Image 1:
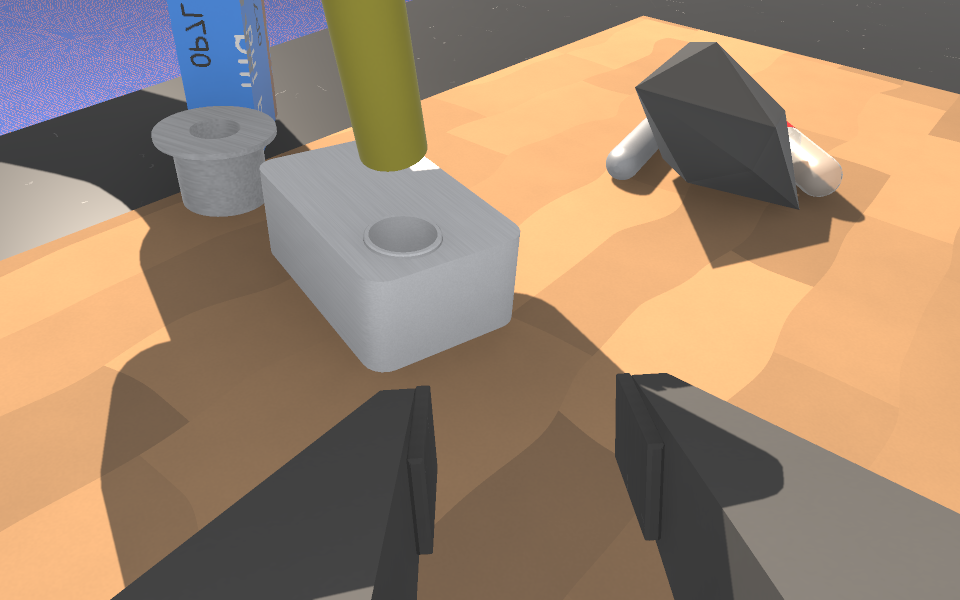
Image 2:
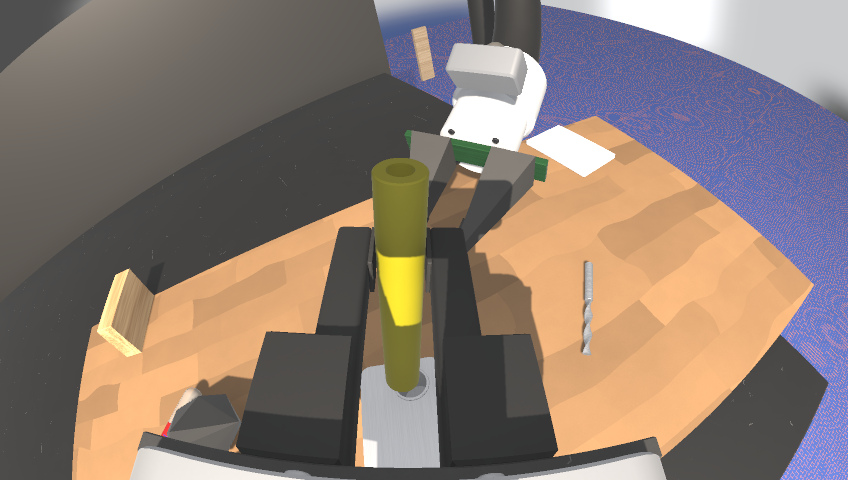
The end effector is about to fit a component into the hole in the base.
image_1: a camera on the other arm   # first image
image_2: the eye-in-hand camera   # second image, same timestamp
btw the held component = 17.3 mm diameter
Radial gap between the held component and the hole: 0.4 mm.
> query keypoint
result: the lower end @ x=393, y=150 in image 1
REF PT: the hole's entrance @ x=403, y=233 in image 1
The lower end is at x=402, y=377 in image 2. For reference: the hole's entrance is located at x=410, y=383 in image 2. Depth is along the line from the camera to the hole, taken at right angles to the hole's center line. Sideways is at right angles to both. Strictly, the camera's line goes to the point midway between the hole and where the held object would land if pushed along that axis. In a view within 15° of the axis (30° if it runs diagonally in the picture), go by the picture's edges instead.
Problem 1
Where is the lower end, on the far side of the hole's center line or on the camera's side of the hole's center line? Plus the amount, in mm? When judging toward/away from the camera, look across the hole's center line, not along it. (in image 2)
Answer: 5.1 mm to the camera's side

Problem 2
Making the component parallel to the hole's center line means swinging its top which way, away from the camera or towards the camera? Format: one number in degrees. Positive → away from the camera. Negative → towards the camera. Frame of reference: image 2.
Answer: 0

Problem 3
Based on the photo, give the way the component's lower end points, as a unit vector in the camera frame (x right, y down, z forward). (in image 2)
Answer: [-0.03, 0.78, 0.63]

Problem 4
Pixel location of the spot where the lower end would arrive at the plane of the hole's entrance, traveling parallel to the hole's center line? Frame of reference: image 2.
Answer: x=410, y=392

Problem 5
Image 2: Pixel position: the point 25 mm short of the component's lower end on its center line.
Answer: x=401, y=351

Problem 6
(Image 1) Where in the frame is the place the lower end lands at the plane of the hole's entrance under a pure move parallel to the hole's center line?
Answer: x=394, y=223

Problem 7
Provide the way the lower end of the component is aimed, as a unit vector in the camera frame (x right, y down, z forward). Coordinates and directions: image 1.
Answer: [0.07, 0.67, 0.74]

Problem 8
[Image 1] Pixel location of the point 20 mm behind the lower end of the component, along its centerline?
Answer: x=379, y=78

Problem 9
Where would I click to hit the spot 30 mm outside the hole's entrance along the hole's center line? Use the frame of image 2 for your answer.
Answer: x=399, y=360

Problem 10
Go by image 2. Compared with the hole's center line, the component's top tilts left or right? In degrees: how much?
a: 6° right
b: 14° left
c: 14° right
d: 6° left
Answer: c

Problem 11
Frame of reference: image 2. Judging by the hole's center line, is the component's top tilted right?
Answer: Yes
